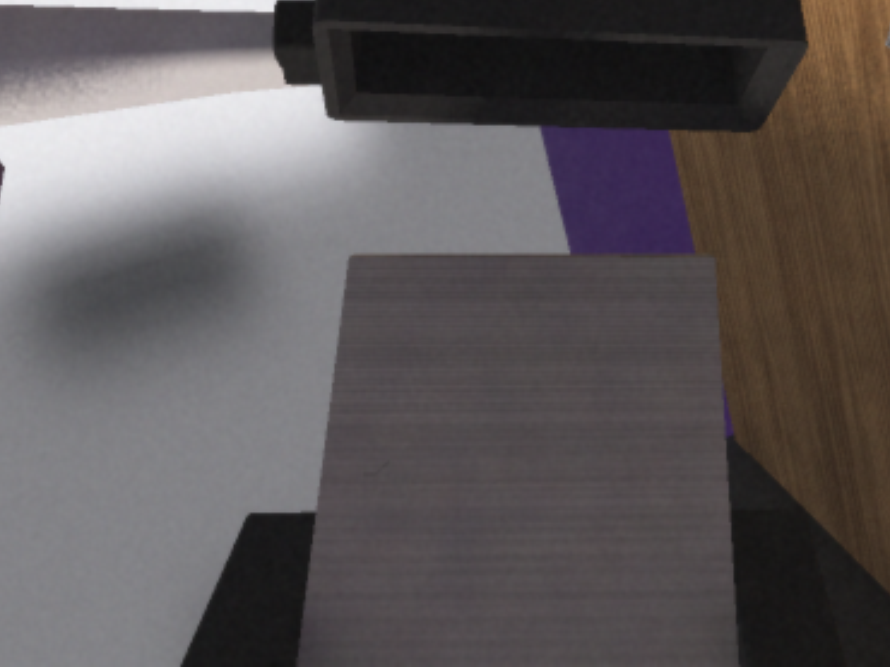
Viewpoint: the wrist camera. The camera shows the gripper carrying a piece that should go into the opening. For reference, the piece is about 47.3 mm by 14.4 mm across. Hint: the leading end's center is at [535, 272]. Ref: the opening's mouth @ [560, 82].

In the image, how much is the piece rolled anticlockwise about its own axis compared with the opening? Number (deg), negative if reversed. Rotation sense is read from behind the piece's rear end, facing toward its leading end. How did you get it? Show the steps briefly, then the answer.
Across its leading end, its midline runs from [364, 272] to [704, 272]
Matched to the opening, that would run from [361, 263] to [701, 280]
So it's rolled about 8° anticlockwise
So: 8

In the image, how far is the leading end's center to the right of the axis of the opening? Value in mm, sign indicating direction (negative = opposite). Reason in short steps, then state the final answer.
Leading end at [535, 272], opening at [560, 82]
Gap along the axis ≈ 13.1 mm
Pushed straight in, it lands at [533, 183]
Its miss has a component of 28.2 px to the left
Scale that way ≈ 7.7 px/mm
Offset = 28.2 / 7.7 = 3.7 mm
So: -3.7

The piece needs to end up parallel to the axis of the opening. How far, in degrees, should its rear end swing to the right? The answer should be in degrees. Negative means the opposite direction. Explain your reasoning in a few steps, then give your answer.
Leading end at [535, 272]
30 mm back along its center line: [527, 508]
If it were straight, that would be at [538, 508]
The difference has a component of 11.0 px to the left
At about 8.29 px/mm, that's 11.0 / 8.29 = 1.3 mm
Its rear end leans asin(1.3 / 30) = 2° that way, so its leading end points to the right
So: 2

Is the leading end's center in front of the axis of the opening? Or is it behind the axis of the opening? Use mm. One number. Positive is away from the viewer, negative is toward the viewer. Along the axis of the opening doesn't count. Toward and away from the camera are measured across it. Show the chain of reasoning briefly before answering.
Leading end at [535, 272], opening at [560, 82]
Gap along the axis ≈ 13.1 mm
Pushed straight in, it lands at [533, 183]
Its miss has a component of 99.8 px away from the viewer
Scale that way ≈ 3.53 px/mm
Offset = 99.8 / 3.53 = 28.3 mm
So: 28.3
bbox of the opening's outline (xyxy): [348, 39, 772, 118]
